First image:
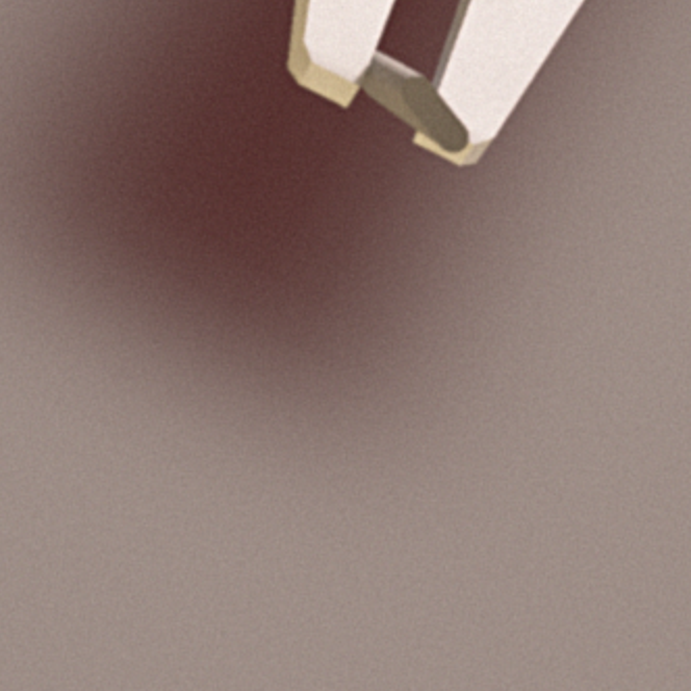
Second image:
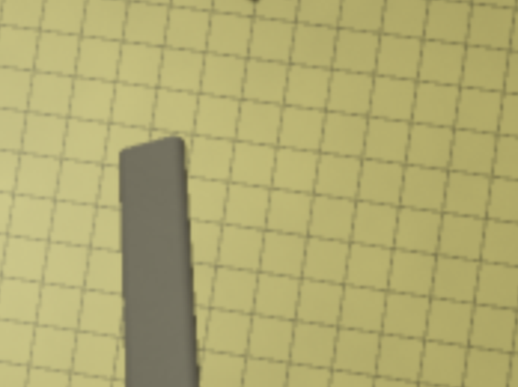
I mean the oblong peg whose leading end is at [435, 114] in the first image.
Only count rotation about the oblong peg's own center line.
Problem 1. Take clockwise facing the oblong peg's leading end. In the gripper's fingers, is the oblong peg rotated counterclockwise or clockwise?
Clockwise
